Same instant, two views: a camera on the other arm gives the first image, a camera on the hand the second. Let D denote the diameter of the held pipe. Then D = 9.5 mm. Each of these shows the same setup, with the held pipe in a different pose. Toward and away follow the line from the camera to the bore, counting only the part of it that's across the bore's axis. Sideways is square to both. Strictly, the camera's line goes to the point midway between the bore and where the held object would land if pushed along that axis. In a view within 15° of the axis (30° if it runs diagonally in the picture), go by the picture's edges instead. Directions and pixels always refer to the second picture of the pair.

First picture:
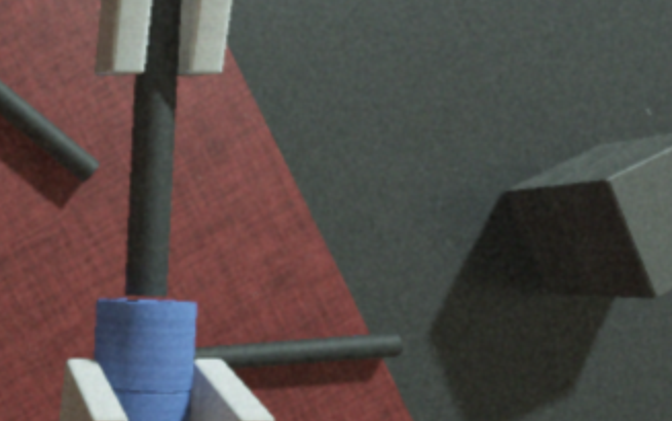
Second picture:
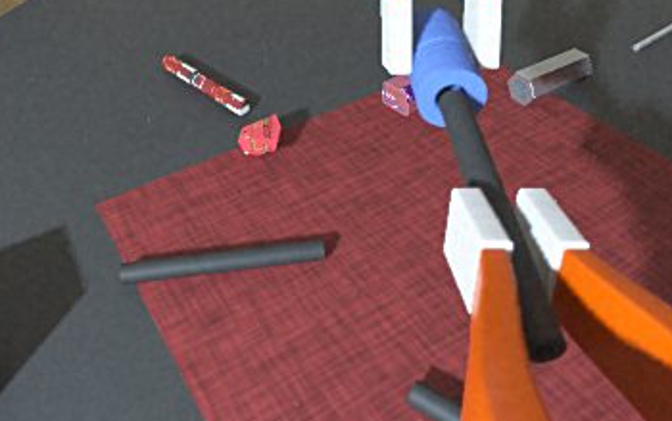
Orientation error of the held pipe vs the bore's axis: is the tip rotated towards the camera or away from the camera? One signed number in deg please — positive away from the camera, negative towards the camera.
0.0

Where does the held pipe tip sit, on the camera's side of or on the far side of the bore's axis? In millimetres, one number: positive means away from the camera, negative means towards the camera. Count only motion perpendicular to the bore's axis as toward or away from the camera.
0.0

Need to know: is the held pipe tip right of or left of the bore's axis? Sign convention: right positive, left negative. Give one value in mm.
0.0
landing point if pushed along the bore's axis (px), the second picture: (452, 99)

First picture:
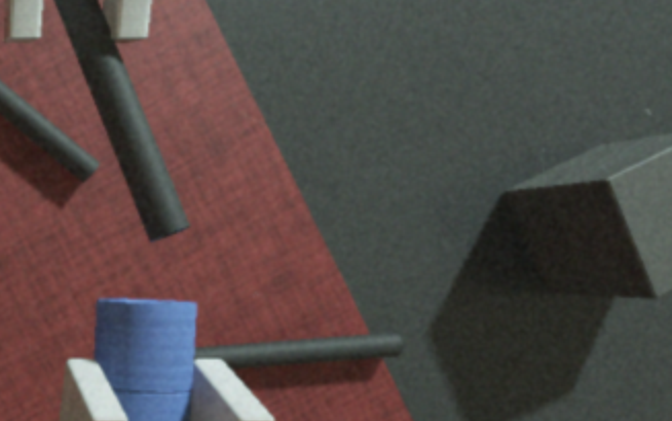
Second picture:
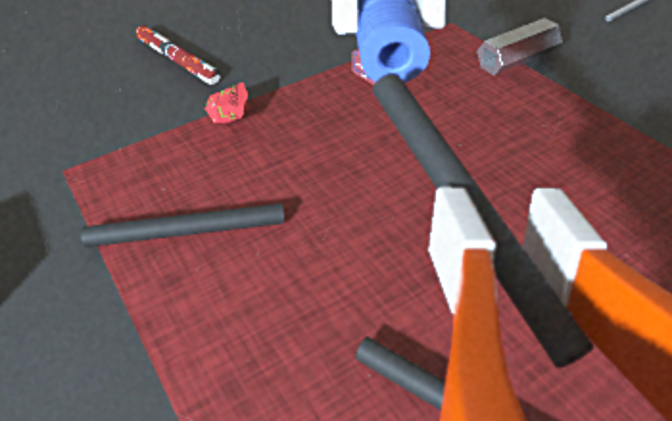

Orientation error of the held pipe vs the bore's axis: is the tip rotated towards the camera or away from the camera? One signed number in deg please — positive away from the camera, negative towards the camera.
-15.5

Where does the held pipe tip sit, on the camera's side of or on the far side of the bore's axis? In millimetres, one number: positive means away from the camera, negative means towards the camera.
-1.6

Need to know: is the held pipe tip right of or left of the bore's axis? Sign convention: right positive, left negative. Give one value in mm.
-4.7
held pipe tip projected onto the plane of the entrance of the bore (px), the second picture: (380, 56)

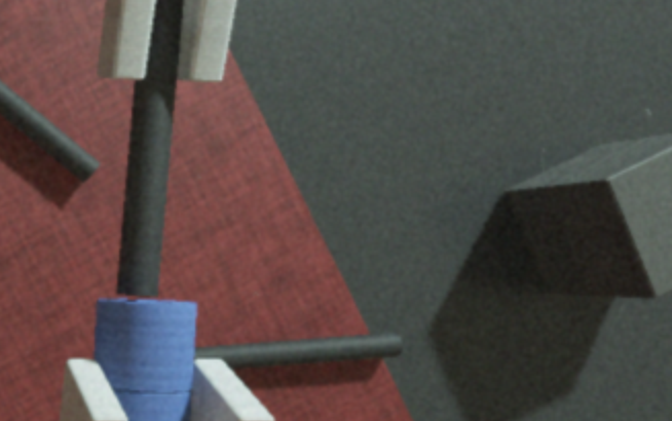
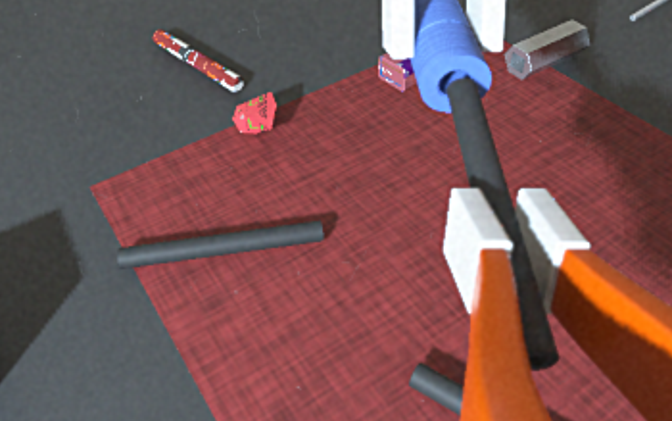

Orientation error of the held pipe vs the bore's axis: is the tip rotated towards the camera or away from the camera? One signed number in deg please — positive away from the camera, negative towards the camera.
-0.7

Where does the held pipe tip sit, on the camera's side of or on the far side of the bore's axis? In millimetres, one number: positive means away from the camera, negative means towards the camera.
1.6

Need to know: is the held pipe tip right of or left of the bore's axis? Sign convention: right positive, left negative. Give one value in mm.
1.3
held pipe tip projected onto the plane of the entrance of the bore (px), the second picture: (460, 86)

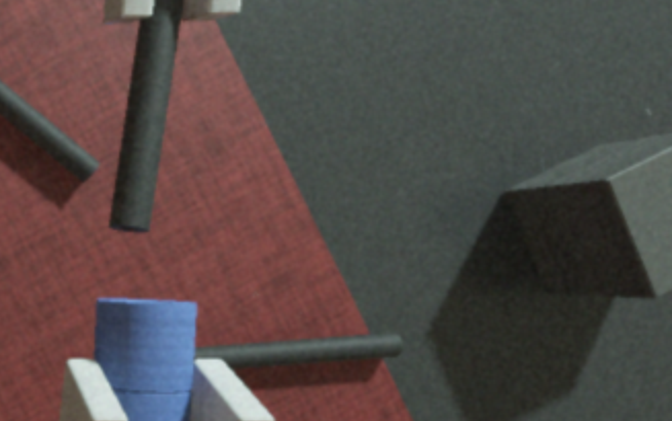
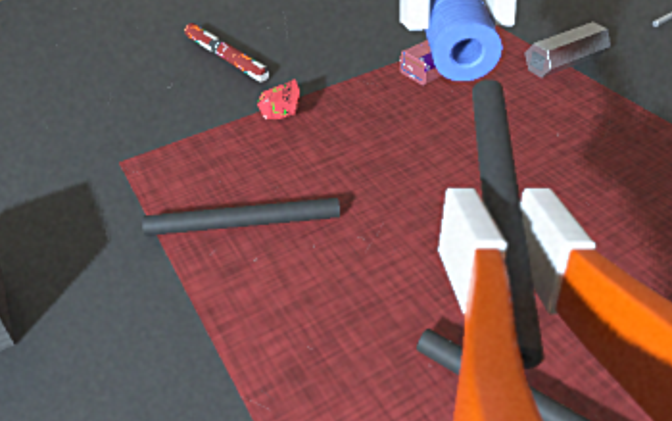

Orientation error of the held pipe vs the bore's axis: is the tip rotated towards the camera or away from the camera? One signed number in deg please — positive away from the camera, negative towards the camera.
-0.5

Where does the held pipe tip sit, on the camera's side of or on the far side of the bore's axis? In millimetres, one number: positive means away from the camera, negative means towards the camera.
4.7

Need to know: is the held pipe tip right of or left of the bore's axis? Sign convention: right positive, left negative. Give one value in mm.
1.8
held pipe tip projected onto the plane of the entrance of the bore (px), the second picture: (476, 62)

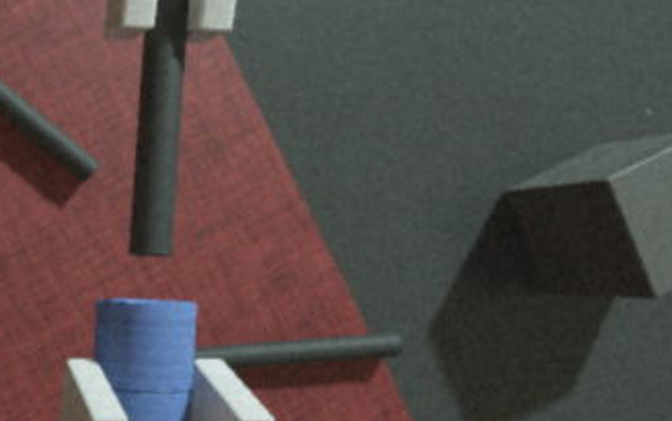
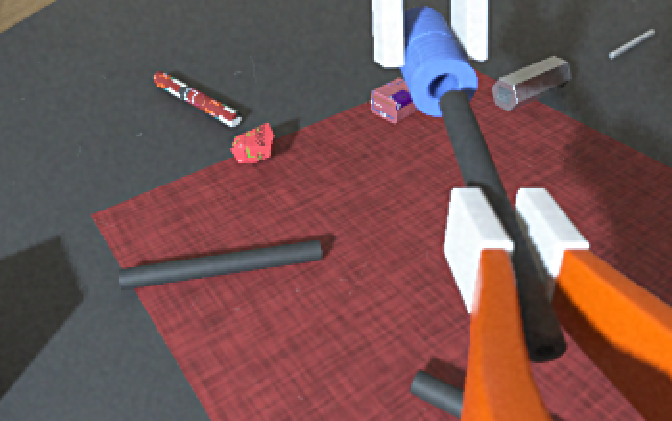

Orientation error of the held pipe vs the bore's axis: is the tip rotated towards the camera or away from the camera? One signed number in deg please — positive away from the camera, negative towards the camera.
-1.5

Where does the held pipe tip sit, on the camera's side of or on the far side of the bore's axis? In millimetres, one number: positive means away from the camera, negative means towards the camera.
-1.4

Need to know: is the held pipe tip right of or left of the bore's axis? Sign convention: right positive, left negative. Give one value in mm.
0.7
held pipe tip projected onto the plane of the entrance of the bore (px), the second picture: (444, 84)

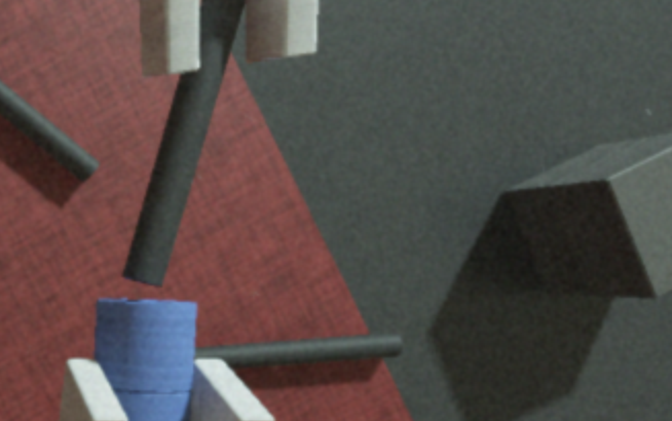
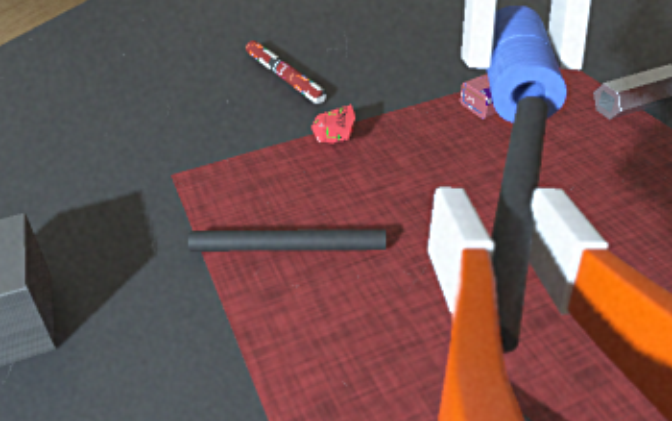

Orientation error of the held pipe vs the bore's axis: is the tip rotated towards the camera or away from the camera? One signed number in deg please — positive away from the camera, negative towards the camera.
5.7

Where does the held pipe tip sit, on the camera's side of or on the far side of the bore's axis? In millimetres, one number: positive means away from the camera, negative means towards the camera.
1.7
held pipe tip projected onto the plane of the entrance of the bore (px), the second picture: (529, 100)
